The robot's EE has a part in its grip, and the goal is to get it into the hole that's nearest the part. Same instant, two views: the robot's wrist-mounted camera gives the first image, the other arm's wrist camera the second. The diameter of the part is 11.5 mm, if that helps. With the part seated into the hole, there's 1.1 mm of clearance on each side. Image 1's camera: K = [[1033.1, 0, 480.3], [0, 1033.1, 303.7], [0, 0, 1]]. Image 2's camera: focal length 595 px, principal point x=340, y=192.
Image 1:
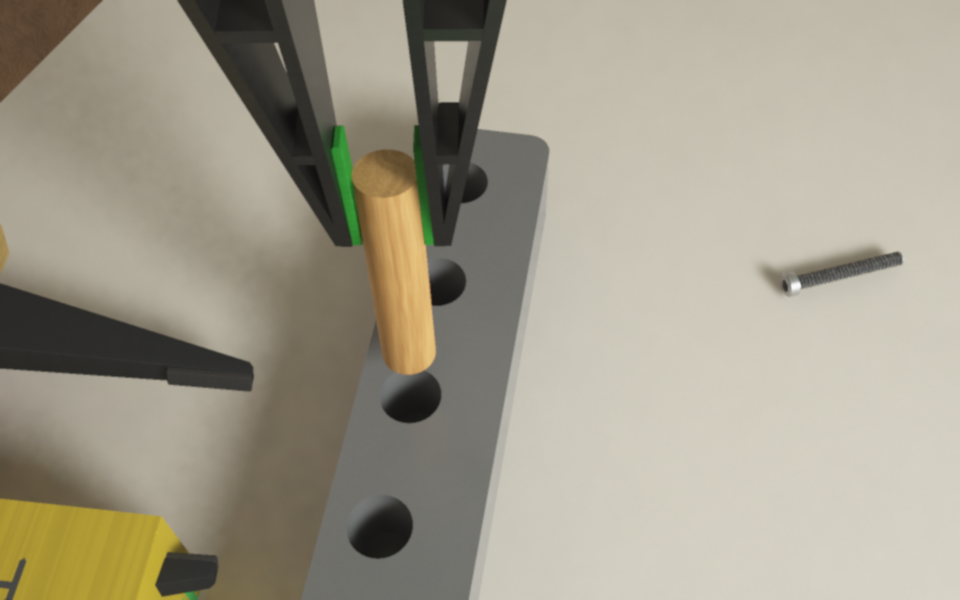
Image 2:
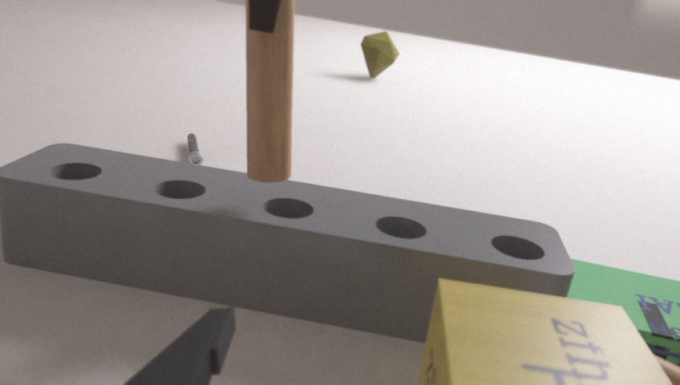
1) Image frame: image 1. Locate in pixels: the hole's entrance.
x=410, y=395
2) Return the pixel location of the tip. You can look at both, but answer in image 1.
x=409, y=352
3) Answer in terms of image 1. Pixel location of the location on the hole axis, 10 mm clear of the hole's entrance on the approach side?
x=407, y=373
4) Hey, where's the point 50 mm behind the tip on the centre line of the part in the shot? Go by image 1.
x=387, y=194
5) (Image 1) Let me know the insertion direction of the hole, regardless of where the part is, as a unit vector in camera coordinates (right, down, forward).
[0.02, 0.54, 0.84]
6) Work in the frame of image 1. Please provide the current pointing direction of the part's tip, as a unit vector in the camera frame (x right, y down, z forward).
[0.02, 0.60, 0.80]
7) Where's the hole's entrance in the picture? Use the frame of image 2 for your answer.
x=288, y=207
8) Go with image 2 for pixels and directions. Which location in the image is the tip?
x=269, y=174
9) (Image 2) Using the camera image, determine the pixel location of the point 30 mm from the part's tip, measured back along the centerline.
x=269, y=59
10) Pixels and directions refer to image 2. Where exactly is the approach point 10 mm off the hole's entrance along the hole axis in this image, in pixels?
x=291, y=173
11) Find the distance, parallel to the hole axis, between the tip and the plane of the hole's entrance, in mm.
9 mm
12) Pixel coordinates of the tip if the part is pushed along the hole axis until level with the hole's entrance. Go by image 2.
x=266, y=205
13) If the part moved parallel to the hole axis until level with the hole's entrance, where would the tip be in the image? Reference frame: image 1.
x=412, y=371
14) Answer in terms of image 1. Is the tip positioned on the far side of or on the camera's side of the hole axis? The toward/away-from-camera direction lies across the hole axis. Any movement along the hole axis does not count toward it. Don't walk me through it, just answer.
Far side
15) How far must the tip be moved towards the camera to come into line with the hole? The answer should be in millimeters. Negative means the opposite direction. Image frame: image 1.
6
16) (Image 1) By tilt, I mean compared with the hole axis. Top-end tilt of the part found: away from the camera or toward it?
The top end is tilted 4° away from the camera.
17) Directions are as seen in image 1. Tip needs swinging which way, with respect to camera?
Away from the camera.
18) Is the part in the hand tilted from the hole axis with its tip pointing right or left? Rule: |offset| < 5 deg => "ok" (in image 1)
ok
